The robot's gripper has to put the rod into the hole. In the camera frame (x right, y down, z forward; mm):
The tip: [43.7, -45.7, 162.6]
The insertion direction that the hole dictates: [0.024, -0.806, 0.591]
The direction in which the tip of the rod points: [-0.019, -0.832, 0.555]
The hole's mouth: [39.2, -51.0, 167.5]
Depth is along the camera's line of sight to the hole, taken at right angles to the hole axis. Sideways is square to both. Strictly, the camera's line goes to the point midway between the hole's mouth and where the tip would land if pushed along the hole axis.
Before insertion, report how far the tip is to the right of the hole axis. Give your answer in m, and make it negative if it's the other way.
0.0047
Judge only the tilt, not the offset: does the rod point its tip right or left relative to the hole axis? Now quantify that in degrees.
left, 1.4 deg
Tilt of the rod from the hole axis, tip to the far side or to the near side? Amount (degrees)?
near side, 3.2 deg
